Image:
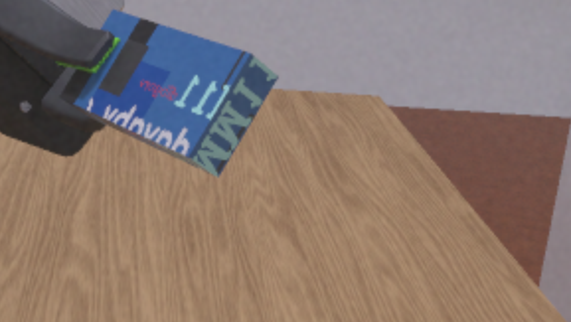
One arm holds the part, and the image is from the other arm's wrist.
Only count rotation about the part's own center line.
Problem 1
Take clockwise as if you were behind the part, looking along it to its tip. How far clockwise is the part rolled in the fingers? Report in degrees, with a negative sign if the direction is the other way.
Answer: 8.9
